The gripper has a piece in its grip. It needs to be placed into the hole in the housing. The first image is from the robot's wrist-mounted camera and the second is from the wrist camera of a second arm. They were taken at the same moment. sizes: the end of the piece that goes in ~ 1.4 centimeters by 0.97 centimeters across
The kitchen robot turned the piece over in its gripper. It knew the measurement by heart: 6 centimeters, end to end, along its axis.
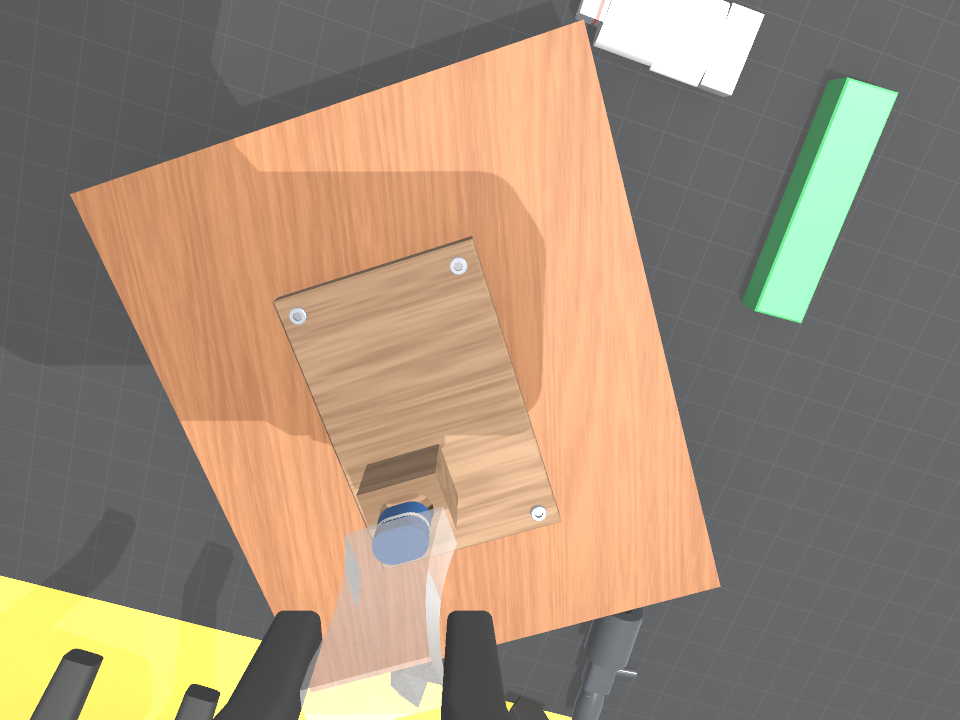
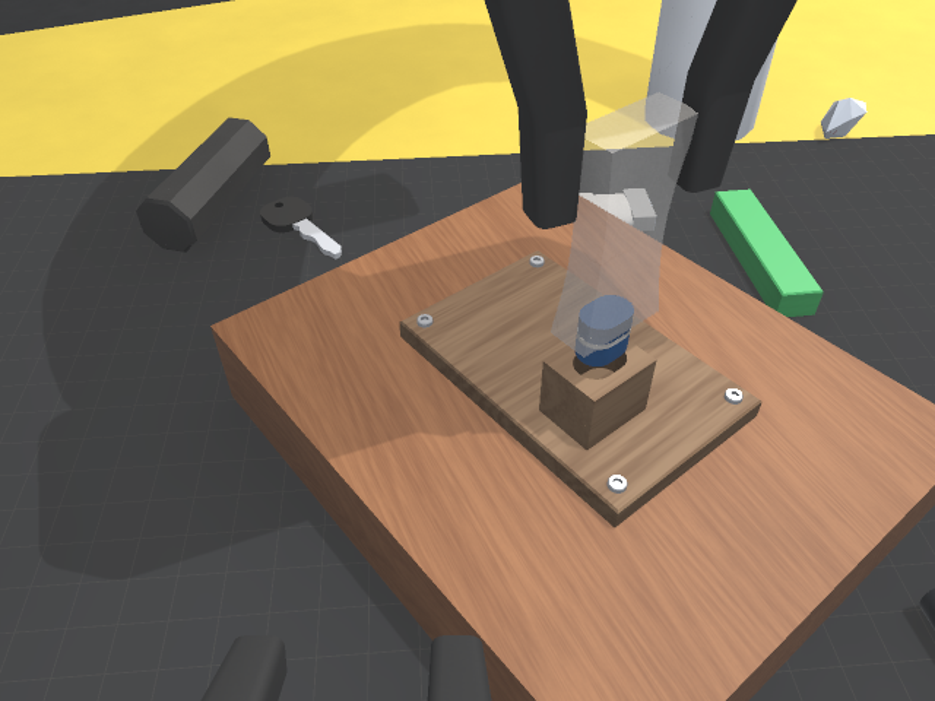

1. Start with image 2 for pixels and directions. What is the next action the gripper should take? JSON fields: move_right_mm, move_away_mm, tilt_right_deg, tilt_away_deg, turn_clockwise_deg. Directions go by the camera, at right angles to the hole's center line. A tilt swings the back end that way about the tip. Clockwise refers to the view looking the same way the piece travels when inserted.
{"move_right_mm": 0.2, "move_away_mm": -0.1, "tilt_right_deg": 0, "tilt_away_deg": 0, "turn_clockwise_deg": 0}
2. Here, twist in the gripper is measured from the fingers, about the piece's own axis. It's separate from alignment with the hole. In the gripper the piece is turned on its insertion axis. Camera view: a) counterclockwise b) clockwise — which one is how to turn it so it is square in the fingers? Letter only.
b
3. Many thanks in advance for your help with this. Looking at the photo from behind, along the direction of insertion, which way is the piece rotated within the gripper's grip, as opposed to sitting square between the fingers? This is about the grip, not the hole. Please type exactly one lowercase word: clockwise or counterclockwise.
counterclockwise
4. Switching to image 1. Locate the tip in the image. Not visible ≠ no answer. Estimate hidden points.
[405, 519]
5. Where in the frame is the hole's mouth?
[406, 512]
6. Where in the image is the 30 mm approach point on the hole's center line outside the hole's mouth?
[393, 582]
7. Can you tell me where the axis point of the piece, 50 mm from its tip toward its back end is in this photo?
[379, 657]
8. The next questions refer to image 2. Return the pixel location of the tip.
[600, 349]
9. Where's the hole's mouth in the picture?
[599, 360]
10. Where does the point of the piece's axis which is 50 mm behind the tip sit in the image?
[629, 168]
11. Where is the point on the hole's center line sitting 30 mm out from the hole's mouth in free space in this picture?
[615, 263]
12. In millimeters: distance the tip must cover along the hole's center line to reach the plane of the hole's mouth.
3.5 mm
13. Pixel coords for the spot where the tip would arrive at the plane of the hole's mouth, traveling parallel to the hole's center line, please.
[599, 360]
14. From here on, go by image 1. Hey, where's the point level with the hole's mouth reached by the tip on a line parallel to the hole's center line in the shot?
[406, 512]
